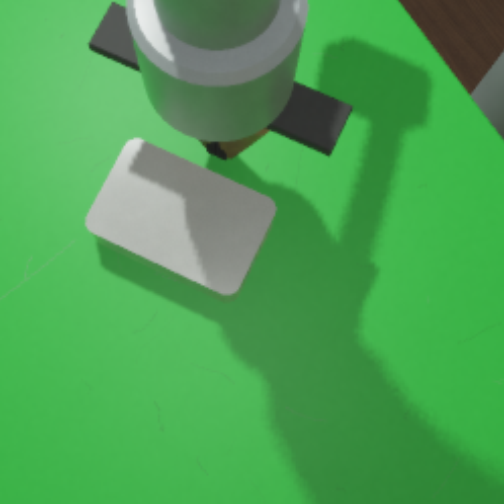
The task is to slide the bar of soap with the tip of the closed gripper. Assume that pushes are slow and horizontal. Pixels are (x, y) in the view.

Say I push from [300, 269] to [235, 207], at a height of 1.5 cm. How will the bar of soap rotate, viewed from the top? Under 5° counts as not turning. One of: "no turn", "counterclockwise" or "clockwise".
counterclockwise
